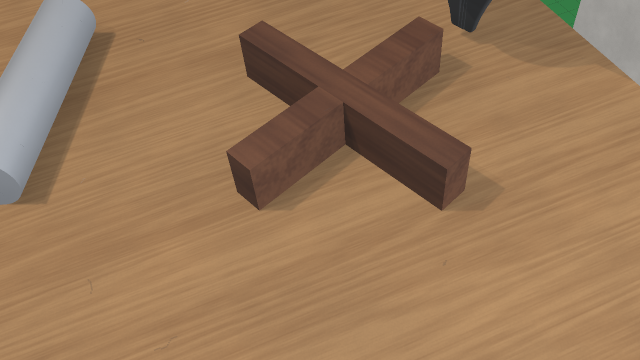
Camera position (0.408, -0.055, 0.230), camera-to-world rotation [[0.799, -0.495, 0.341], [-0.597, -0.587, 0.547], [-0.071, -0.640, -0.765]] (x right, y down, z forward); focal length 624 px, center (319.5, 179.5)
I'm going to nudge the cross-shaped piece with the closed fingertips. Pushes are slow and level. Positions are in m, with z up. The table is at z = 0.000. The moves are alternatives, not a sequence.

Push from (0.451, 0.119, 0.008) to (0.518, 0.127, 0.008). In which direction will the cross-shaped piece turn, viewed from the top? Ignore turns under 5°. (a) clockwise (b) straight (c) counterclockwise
b

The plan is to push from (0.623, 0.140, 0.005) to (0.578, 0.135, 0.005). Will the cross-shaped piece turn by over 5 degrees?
No.

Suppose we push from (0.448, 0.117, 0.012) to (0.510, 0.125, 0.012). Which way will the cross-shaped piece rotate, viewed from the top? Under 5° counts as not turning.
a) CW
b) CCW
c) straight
c

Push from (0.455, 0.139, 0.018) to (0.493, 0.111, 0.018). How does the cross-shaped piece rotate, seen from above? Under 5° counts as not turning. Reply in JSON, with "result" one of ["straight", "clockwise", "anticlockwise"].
{"result": "anticlockwise"}

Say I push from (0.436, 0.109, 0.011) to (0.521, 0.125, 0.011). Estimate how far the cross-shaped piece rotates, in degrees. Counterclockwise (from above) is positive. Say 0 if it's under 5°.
0

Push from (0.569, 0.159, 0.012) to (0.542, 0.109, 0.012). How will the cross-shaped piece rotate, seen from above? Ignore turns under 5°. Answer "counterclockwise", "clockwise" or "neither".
clockwise

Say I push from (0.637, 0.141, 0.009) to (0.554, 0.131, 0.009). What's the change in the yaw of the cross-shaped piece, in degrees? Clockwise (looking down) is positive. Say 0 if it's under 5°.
0

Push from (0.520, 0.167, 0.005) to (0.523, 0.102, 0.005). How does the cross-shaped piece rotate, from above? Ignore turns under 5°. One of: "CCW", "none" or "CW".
CCW

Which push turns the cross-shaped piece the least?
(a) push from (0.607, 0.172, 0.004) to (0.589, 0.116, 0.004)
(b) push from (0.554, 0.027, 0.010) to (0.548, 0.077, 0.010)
(b)
